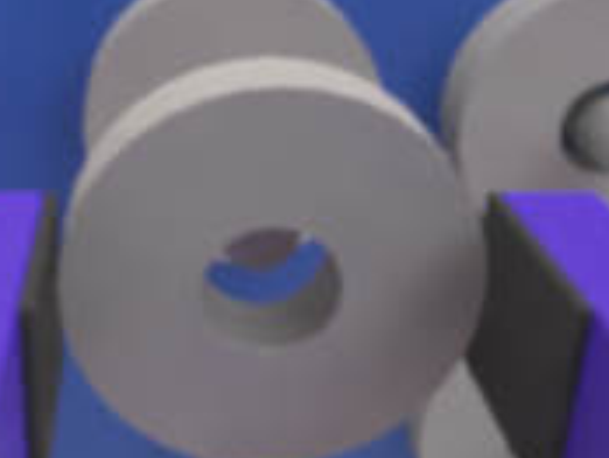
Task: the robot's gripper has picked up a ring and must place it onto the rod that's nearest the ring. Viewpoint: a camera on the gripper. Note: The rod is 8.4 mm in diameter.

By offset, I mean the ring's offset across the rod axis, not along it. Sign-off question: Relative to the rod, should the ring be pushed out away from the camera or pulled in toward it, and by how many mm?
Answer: In toward the camera, 1 mm
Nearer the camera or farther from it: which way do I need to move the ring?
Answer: Nearer the camera.
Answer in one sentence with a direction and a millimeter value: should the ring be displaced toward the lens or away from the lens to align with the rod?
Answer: It should be displaced 1 mm toward the lens.
